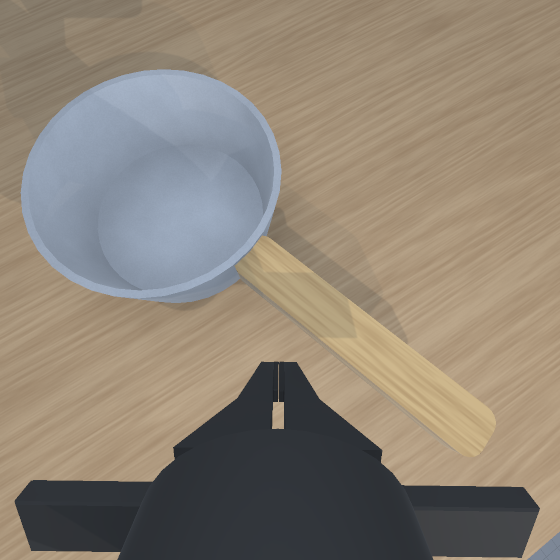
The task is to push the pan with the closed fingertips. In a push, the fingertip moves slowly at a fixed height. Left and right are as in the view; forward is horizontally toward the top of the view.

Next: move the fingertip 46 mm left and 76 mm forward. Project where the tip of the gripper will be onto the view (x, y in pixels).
[184, 204]

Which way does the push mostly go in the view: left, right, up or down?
up

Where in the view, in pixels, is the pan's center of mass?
[185, 213]

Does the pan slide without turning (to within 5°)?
Yes

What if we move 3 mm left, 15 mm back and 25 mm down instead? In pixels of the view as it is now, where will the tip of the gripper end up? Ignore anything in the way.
[273, 398]

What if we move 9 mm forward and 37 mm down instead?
[278, 348]

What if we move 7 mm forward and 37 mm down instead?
[279, 352]

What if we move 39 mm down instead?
[278, 366]
